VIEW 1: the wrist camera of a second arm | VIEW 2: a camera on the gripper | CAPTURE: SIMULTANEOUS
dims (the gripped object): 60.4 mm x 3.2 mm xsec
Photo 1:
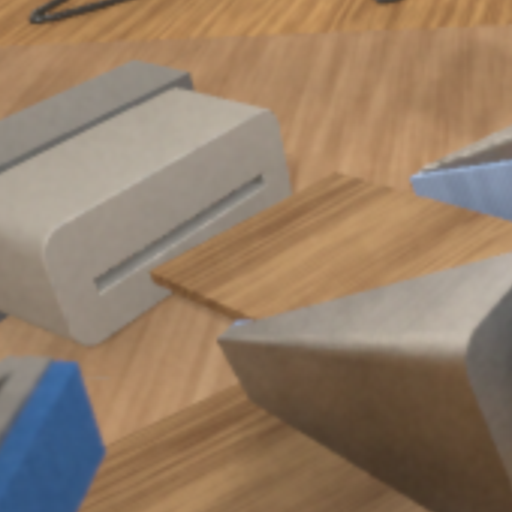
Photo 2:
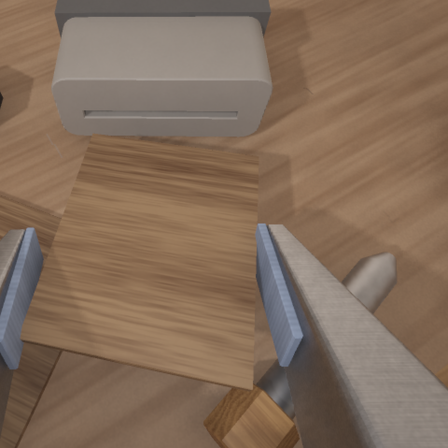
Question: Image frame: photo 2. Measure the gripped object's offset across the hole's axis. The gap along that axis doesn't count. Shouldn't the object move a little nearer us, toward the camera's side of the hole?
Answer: No

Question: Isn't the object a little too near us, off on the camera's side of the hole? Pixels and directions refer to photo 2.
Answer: Yes

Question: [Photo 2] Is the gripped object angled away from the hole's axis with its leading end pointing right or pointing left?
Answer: Right

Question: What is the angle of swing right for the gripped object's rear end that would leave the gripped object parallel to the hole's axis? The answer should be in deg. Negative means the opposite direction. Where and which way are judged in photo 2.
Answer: 9

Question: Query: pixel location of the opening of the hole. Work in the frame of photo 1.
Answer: (188, 228)

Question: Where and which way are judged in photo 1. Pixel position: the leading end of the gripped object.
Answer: (250, 223)

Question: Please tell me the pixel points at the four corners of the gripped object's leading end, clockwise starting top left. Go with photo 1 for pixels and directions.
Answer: (148, 270), (335, 171), (337, 182), (152, 282)

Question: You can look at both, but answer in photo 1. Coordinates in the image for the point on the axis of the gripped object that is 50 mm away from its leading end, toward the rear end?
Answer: (387, 272)

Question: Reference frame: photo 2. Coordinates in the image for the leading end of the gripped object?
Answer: (173, 147)

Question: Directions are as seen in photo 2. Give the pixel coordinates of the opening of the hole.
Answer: (160, 114)

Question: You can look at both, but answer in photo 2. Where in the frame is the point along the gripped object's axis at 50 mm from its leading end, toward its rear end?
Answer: (147, 276)

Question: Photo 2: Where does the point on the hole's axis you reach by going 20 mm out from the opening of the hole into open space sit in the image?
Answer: (159, 156)

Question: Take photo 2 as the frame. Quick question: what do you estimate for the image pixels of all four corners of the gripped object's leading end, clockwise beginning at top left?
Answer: (92, 132), (259, 155), (256, 161), (93, 138)

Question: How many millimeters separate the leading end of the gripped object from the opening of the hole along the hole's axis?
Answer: 18.5 mm

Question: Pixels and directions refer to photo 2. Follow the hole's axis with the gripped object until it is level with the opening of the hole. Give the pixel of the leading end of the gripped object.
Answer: (172, 108)

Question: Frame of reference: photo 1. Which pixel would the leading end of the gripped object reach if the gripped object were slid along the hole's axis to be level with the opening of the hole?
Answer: (197, 207)

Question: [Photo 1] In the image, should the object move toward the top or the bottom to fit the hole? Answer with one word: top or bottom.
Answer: bottom

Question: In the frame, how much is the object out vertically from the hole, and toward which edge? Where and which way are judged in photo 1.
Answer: 6.2 mm, toward the top edge

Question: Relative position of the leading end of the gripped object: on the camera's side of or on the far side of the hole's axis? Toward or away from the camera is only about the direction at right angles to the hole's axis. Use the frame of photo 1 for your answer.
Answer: Far side

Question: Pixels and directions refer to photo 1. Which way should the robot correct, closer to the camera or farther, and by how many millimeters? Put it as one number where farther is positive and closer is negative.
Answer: -1.0 mm
